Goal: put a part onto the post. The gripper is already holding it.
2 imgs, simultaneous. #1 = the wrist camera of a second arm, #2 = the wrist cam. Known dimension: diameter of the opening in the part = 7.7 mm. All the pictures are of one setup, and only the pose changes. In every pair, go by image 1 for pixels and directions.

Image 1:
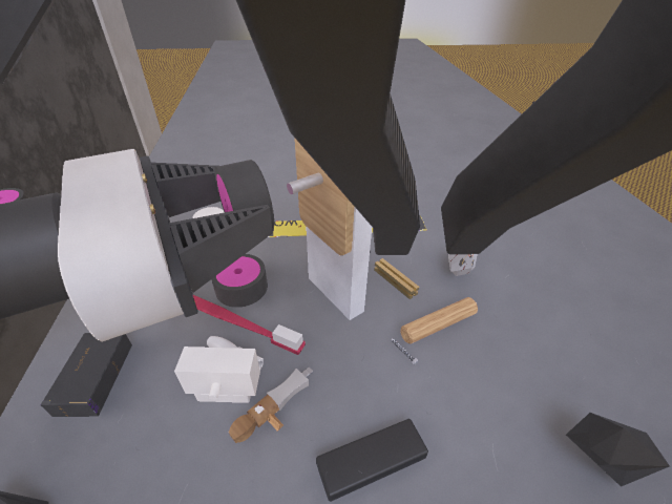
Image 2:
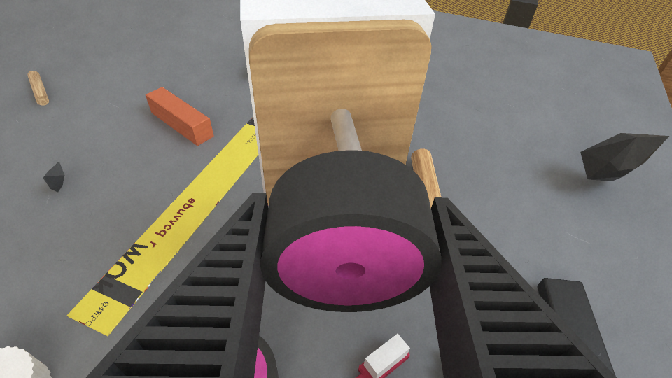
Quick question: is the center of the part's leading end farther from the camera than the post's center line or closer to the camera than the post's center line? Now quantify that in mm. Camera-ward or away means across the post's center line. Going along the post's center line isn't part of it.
4.7 mm farther

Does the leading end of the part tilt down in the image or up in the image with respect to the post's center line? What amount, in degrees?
5 degrees down

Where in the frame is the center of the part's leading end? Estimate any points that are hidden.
(261, 196)

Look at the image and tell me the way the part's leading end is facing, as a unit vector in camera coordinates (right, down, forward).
[0.89, -0.29, 0.36]

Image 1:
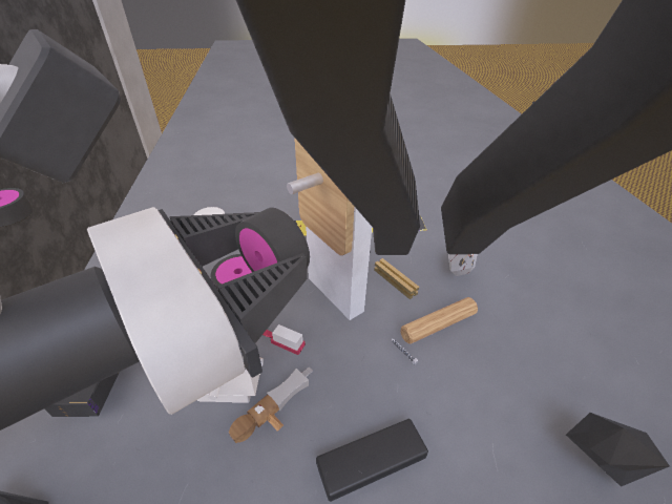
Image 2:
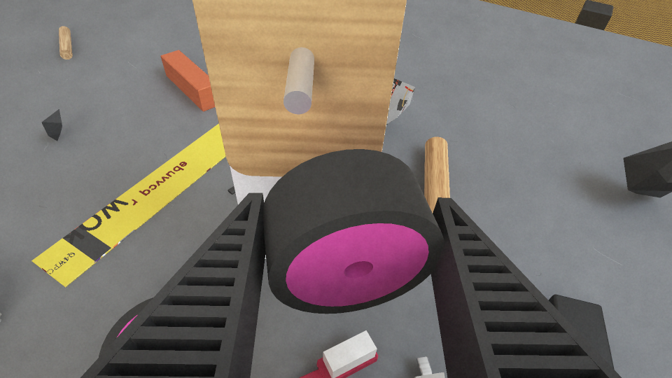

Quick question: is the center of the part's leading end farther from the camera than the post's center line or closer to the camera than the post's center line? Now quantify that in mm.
6.2 mm farther

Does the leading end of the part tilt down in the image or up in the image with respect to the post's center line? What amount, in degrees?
7 degrees up

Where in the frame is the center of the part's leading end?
(285, 240)

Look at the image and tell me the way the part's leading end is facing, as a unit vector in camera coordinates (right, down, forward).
[0.67, -0.47, 0.57]

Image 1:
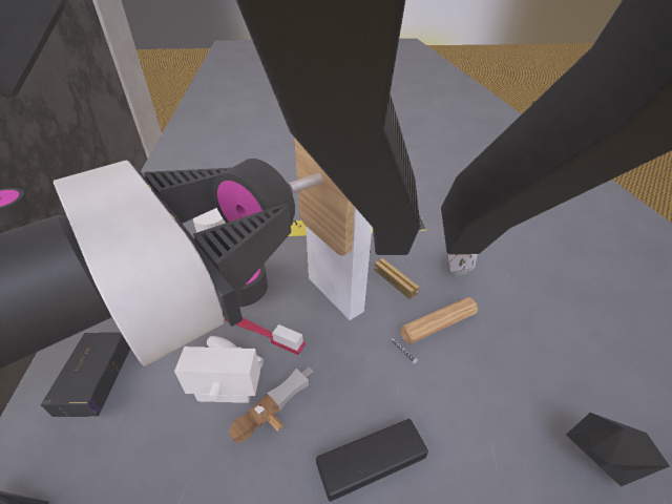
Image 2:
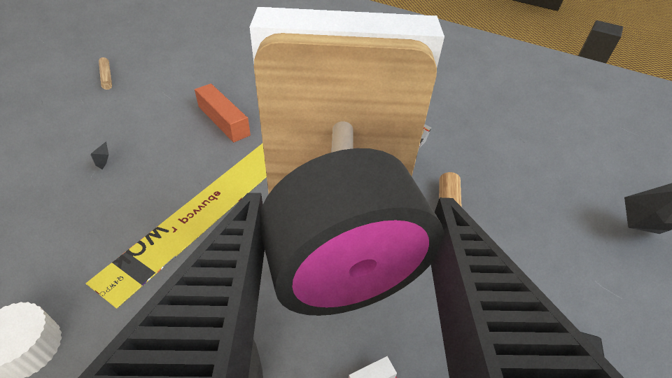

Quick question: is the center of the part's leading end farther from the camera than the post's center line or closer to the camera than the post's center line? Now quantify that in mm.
0.4 mm farther

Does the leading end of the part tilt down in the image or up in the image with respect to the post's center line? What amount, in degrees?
12 degrees up

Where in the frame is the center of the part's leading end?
(266, 193)

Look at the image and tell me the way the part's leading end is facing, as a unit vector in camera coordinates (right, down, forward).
[0.55, -0.55, 0.62]

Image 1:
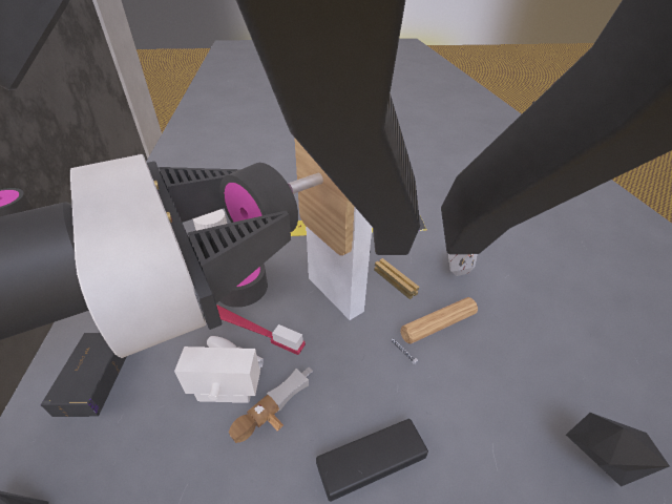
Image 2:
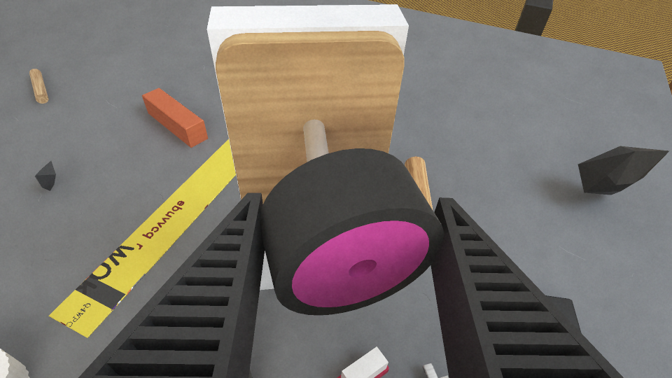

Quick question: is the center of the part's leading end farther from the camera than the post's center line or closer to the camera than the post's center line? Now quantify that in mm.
2.8 mm closer

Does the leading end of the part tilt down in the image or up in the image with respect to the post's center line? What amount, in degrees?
6 degrees up

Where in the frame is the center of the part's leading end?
(273, 198)

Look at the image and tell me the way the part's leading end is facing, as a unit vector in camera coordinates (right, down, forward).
[0.68, -0.47, 0.56]
